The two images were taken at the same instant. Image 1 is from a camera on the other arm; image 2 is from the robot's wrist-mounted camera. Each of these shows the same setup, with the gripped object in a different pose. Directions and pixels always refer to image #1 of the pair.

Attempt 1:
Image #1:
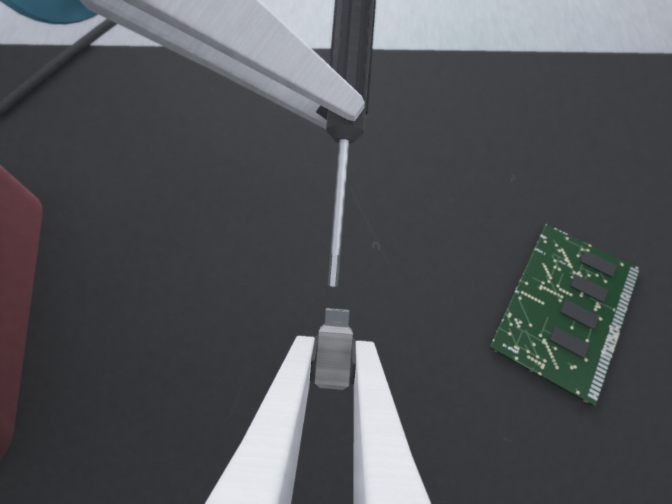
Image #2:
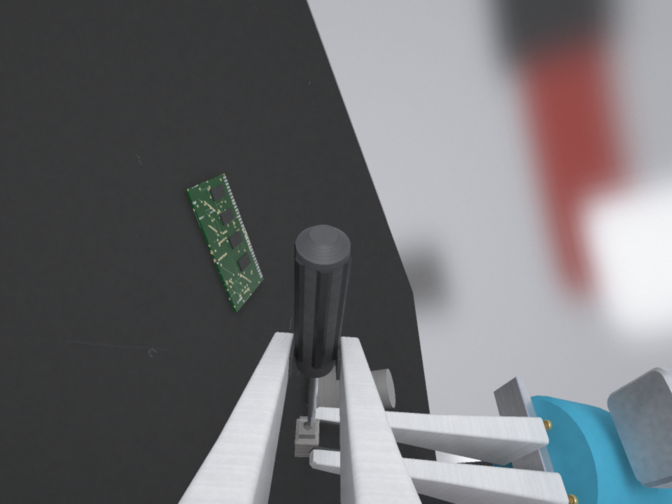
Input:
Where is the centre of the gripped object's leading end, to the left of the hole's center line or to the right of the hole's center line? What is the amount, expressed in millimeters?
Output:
Left, 2.1 mm
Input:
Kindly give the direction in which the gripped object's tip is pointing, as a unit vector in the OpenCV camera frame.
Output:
[-0.08, 1.00, -0.06]
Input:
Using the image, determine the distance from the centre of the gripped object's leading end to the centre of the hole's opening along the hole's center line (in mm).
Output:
7.4 mm

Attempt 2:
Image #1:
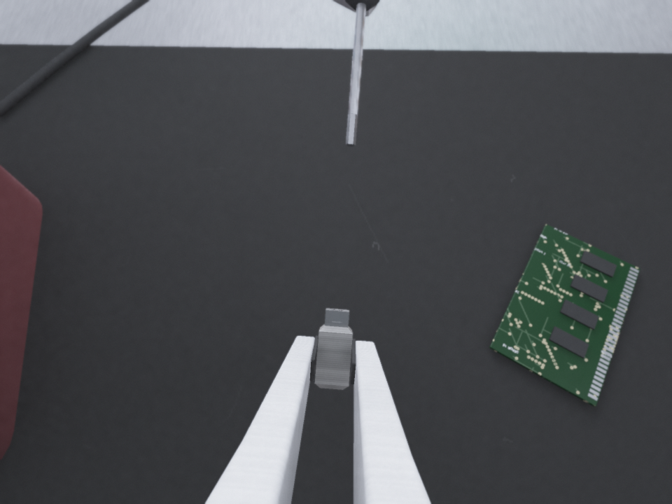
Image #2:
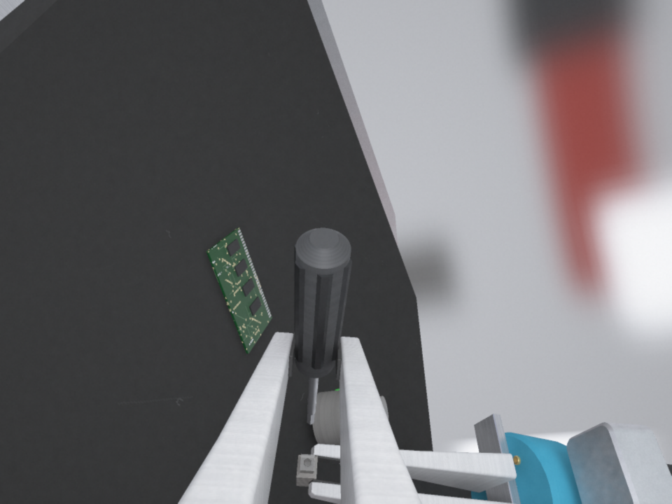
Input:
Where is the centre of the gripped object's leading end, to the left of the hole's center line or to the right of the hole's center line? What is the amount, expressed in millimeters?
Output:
0.0 mm
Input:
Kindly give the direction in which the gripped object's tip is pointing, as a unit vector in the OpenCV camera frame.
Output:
[-0.08, 1.00, -0.05]
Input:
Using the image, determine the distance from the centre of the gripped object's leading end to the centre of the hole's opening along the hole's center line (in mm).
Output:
53.6 mm

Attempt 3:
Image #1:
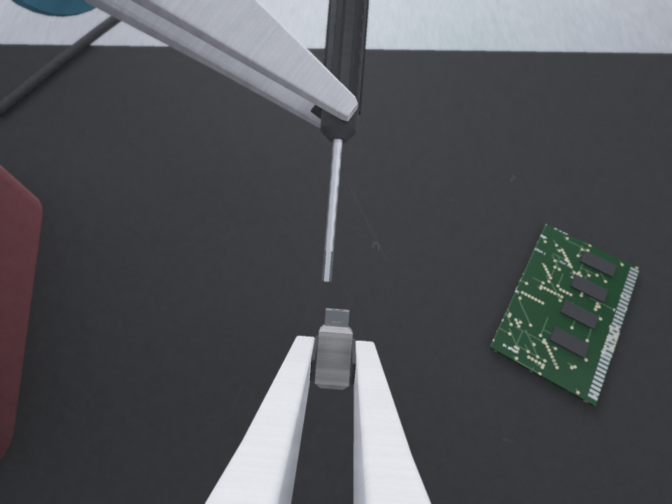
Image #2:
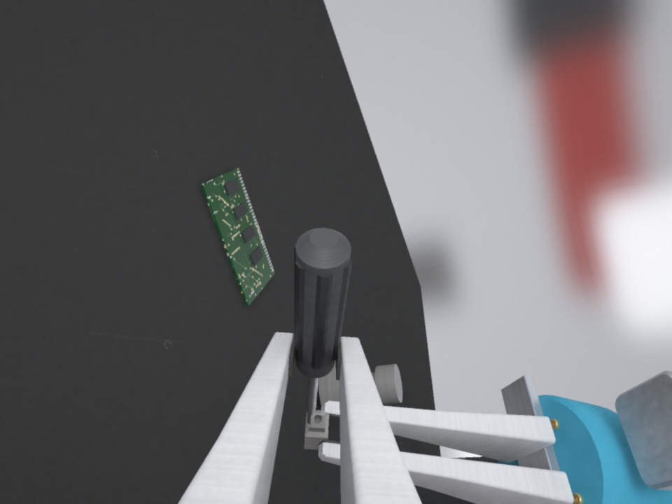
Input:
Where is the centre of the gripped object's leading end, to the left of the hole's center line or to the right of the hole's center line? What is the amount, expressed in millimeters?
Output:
Left, 4.3 mm
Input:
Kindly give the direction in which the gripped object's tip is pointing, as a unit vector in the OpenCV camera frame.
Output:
[-0.08, 1.00, -0.05]
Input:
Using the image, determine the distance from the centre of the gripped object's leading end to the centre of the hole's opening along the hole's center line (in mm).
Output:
8.7 mm
